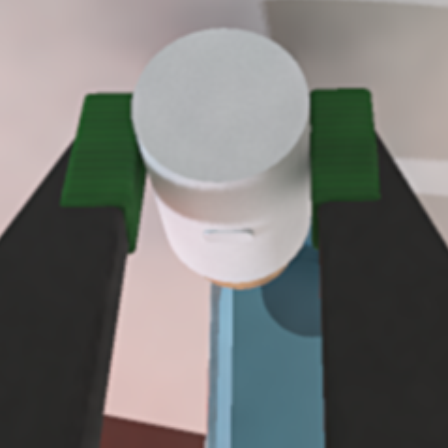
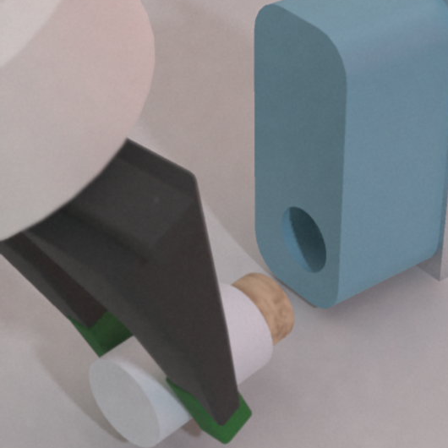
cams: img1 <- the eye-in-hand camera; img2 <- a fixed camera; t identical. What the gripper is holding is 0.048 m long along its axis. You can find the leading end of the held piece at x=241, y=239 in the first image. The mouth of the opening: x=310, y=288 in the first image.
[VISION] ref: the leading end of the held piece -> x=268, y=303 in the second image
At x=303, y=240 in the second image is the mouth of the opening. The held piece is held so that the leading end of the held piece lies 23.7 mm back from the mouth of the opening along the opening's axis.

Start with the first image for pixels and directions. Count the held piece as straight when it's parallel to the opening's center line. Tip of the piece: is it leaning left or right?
Right.
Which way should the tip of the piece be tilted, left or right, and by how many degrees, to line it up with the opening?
Left, 9 degrees
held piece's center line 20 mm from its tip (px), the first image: x=234, y=189
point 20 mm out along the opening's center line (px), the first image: x=326, y=253
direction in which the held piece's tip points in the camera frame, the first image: [0.00, 0.50, 0.87]
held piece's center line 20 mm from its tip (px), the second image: x=211, y=343
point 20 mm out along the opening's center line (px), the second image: x=243, y=267
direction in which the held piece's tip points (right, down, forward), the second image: [0.63, -0.47, 0.62]
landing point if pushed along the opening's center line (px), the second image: x=340, y=269
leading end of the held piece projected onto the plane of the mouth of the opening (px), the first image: x=230, y=282
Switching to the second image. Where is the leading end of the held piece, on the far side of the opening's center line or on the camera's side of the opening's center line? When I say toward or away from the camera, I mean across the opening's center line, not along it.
camera's side
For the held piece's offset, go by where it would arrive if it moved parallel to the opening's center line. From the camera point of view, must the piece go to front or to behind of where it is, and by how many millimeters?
To behind, 10 mm
